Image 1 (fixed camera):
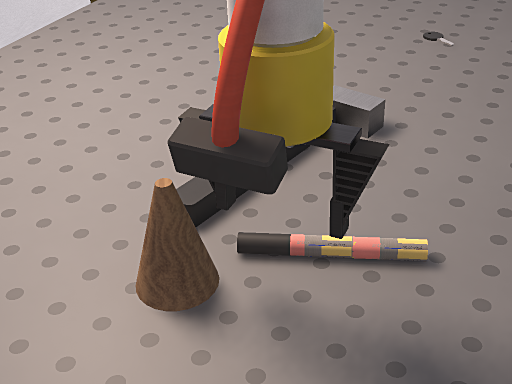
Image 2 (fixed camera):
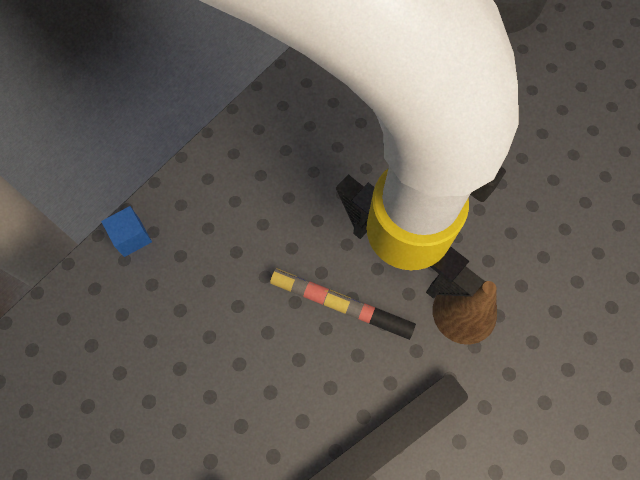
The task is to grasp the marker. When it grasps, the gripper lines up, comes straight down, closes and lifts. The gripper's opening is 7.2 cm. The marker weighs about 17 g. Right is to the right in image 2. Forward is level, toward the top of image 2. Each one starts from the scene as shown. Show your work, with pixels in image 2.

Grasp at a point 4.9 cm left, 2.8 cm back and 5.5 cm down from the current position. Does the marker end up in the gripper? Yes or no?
Open fingertips: (310, 282) and (368, 331)
Their height above the table: 0.8 cm
Way in: a finger hits the marker at (304, 283).
Answer: No

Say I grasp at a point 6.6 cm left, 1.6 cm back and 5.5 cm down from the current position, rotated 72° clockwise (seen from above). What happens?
Open fingertips: (305, 328) and (335, 260)
Their height above the table: 0.8 cm
Way in: clear.
The fingers overlap it by 0.8 cm from their tips.
Width at the pads: 1.5 cm
Once gripped, the pads press on it about 5° from head-on.
Weight: about 17 g
Center of mass: (342, 303), 2.2 cm horizontally from the middle of where it's gripped
The pads can hold that.
Answer: It's held firmly, and lifts cleanly.

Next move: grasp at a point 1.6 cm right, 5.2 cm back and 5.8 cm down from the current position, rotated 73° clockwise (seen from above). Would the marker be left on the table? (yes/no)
Open fingertips: (394, 368) and (423, 298)
Their height above the table: 0.5 cm
Way in: clear.
The fingers overlap it by 1.1 cm from their tips.
Width at the pads: 1.6 cm
Once gripped, the pads press on it head-on.
Weight: about 17 g
Center of mass: (342, 303), 6.7 cm horizontally from the middle of where it's gripped
The pads can hold that.
Answer: no

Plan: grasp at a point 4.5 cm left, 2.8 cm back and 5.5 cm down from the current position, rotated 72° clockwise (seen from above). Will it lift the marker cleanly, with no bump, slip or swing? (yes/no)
Open fingertips: (328, 342) and (357, 272)
Their height above the table: 0.8 cm
Way in: clear.
The fingers overlap it by 0.8 cm from their tips.
Width at the pads: 1.5 cm
Once gripped, the pads press on it about 5° from head-on.
Weight: about 17 g
Center of mass: (342, 303), 0.2 cm horizontally from the middle of where it's gripped
The pads can hold that.
Answer: yes

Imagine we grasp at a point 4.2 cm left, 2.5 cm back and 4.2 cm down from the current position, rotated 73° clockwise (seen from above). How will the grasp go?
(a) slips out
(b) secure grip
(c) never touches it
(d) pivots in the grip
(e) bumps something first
Open fingertips: (331, 335) and (362, 266)
Their height above the table: 2.0 cm
Way in: clear.
Between the pads: nothing. They close 0.4 cm short of it.
Answer: c

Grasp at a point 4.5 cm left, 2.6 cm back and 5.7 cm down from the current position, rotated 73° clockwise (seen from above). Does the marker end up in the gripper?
Open fingertips: (326, 340) and (357, 272)
Their height above the table: 0.6 cm
Way in: clear.
The fingers overlap it by 1.0 cm from their tips.
Width at the pads: 1.5 cm
Once gripped, the pads press on it head-on.
Weight: about 17 g
Center of mass: (342, 303), 0.1 cm horizontally from the middle of where it's gripped
The pads can hold that.
Answer: Yes

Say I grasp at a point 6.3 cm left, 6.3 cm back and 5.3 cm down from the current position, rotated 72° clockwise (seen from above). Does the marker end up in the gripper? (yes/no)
Open fingertips: (308, 381) and (339, 308)
Their height above the table: 1.0 cm
Way in: a finger hits the marker at (335, 298).
Answer: no

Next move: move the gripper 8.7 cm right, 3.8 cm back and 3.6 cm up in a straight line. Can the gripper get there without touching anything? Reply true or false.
Path of the gripper's tip: (397, 259) to (516, 291)
Height above the table: 6.3 cm to 9.9 cm
After 2.8 cm, a finger hits the cone at (475, 295).
Answer: false
